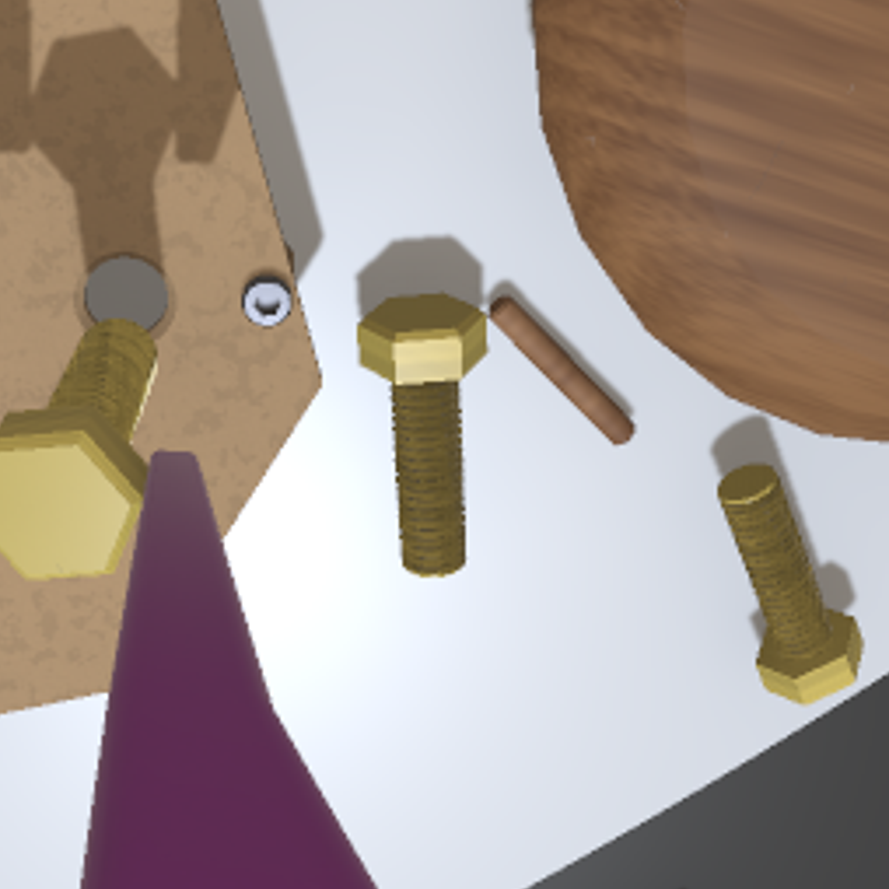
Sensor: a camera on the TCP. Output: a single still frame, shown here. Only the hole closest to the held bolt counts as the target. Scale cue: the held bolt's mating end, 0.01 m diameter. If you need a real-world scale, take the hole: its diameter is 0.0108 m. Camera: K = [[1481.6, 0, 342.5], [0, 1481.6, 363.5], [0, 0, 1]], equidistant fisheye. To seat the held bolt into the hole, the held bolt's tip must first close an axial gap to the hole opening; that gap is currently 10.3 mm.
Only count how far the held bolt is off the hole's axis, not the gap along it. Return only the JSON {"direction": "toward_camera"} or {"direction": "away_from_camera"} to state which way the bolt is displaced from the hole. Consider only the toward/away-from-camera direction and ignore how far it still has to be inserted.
{"direction": "away_from_camera"}
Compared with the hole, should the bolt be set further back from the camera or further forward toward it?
Further forward
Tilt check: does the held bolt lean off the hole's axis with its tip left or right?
Right
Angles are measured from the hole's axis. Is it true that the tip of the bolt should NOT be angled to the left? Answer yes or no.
no
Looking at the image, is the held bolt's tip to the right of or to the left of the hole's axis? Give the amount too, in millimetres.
0.8 mm right
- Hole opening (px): (125, 301)
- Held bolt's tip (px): (118, 354)
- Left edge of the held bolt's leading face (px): (80, 344)
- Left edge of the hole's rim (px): (83, 291)
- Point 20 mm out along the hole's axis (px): (109, 363)
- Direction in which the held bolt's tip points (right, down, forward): [0.02, -0.38, 0.92]
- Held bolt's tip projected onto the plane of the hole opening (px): (126, 323)
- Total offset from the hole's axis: 3.0 mm
